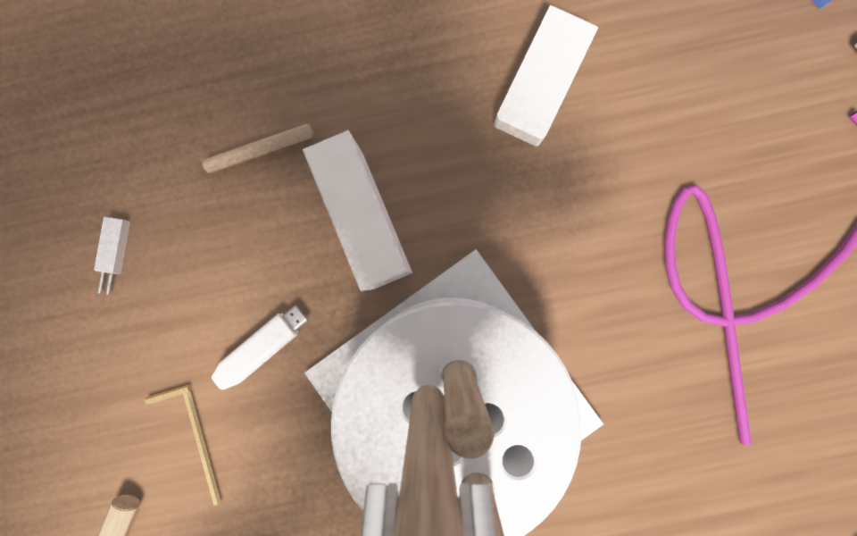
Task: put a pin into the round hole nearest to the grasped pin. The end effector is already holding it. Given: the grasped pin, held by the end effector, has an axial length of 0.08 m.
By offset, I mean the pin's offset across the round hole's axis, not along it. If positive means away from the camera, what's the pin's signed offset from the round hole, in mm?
-5 mm
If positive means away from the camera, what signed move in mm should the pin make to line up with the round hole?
+5 mm
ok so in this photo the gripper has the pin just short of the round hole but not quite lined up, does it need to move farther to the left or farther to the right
farther to the left
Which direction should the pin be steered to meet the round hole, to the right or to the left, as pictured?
It should be steered to the left.
